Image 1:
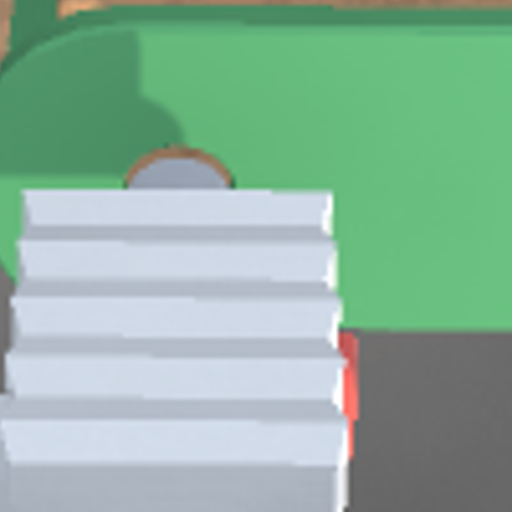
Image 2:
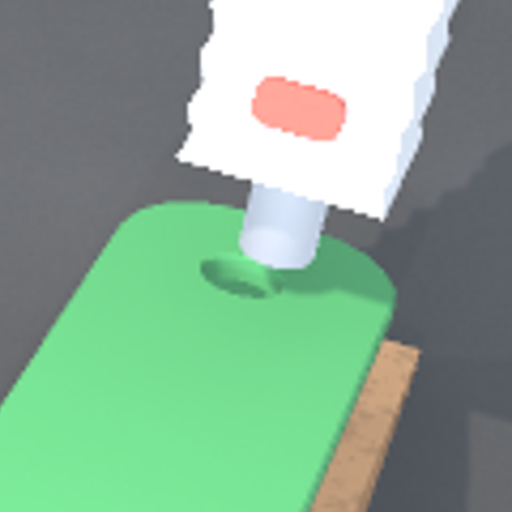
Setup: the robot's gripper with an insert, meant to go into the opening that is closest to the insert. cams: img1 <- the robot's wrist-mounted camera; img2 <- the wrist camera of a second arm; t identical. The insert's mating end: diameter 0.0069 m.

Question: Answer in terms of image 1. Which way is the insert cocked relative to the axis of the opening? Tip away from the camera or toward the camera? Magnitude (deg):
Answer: 0°

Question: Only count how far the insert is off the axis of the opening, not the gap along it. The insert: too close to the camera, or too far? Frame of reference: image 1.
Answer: Too close

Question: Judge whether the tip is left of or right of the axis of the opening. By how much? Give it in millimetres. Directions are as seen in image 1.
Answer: 0.0 mm
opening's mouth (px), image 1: (178, 192)
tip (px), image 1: (178, 196)
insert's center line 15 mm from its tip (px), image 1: (175, 358)
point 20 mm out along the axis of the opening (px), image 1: (174, 407)
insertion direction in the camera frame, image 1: [0.00, -0.51, 0.86]
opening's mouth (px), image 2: (243, 275)
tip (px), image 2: (276, 251)
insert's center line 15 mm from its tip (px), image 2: (314, 99)
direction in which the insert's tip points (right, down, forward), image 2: [-0.17, 0.80, 0.57]
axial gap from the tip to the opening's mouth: 3.3 mm
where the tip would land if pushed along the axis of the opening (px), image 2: (268, 283)
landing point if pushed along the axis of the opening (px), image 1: (178, 164)
